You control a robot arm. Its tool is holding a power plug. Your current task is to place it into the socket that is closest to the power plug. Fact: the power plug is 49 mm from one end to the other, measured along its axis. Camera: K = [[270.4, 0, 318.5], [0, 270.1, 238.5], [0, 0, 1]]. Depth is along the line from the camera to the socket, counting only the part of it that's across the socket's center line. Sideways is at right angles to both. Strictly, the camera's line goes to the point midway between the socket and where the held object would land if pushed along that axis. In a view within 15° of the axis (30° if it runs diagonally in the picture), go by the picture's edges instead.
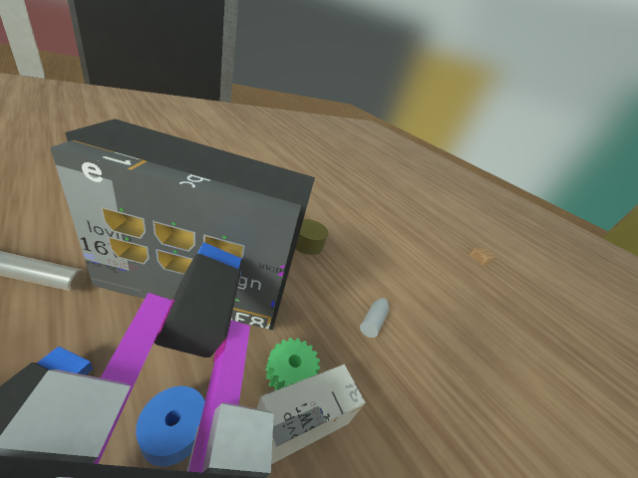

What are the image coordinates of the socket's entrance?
(223, 250)

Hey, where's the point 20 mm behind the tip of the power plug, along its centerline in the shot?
(208, 285)

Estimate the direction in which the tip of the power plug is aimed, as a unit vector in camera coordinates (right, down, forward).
[-0.08, -0.60, 0.80]

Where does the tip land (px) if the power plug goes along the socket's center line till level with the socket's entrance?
(223, 249)

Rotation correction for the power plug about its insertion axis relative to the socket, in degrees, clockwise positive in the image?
-20

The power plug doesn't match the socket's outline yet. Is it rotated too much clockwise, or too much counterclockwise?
It's rotated too much clockwise.

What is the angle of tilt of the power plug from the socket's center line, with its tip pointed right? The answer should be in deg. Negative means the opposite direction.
-9

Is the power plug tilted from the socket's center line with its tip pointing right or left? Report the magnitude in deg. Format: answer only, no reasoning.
Left, 9°
